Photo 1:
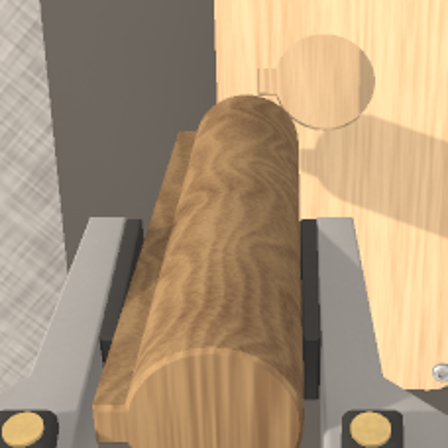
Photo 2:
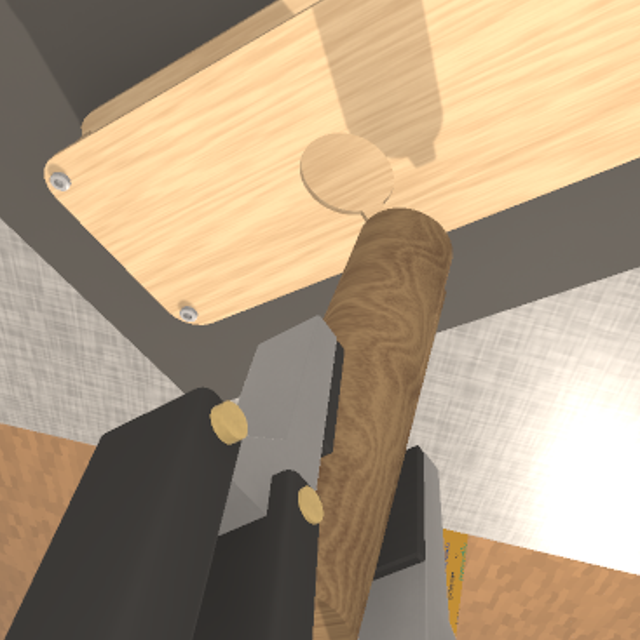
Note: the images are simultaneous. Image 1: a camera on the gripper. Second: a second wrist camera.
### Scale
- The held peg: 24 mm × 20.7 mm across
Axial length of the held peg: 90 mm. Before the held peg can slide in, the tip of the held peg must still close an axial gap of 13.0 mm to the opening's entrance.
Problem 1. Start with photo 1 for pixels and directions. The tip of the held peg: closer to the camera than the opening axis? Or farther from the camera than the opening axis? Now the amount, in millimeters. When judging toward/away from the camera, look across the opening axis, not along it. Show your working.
Photo 1: tip at (247, 142), opening at (324, 83)
Photo 2: tip at (405, 247), opening at (346, 175)
Let g be the gap along the axis, d the offset away from photo 1's camera, and s the offset to the right in photo 1
s ≈ -12.9 mm
In photo 1 it looks 13.6 mm out along the axis: 0.3 g + 0.95 d + 0.1 s = 13.6
In photo 2 it looks 9.6 mm out along the axis: 0.59 g - 0.52 d - 0.62 s = 9.6
Solving: g = 12.9 mm, d = 11.6 mm
Answer: farther, 11.6 mm
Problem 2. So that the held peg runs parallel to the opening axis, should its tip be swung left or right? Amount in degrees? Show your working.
Tip at (247, 142)
50 mm back along its center line: (233, 259)
If it were straight, that would be at (211, 258)
The difference has a component of 21.8 px right
At about 6.54 px/mm, that's 21.8 / 6.54 = 3.3 mm
Its rear end leans asin(3.3 / 50) = 4° that way, so its tip points left
Answer: right, 4°
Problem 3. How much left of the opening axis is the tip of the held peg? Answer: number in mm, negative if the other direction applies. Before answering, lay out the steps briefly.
Tip at (247, 142), opening at (324, 83)
Gap along the axis ≈ 13.0 mm
Pushed straight in, it lands at (254, 120)
Its miss has a component of 60.7 px left
Scale that way ≈ 4.7 px/mm
Offset = 60.7 / 4.7 = 12.9 mm
Answer: +12.9
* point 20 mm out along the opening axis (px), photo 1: (320, 114)
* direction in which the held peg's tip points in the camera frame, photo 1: [0.00, -0.38, 0.92]
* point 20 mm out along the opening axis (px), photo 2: (326, 229)
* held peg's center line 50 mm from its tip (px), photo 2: (349, 412)
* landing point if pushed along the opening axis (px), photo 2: (414, 212)
